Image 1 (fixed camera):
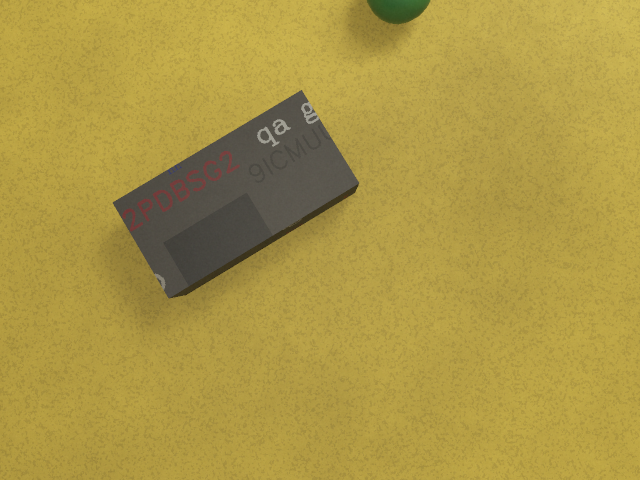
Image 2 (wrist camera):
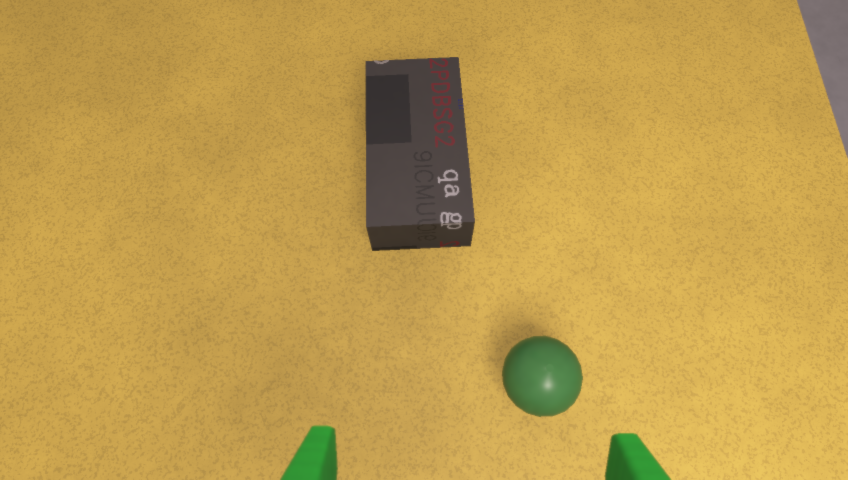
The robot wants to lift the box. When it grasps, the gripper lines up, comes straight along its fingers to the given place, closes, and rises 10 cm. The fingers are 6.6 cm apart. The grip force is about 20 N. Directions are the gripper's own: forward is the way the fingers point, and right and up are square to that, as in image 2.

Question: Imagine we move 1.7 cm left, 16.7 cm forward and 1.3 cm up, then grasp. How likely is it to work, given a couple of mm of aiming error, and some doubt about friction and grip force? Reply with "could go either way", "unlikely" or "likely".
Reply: likely
